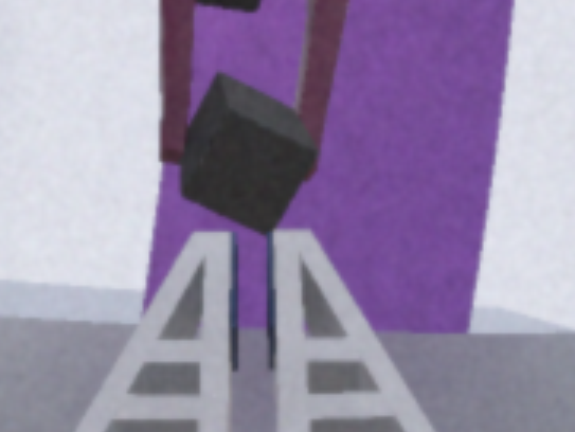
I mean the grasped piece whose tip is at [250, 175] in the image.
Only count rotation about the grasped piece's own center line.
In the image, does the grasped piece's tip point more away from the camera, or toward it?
Toward
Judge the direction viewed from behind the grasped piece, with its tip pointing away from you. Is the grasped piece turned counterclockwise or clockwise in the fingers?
Counterclockwise
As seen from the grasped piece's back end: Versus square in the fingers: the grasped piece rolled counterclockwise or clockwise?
Counterclockwise
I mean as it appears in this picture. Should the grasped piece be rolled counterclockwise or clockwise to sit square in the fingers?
Counterclockwise
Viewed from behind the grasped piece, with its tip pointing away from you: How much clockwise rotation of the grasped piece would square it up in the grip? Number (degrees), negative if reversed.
18
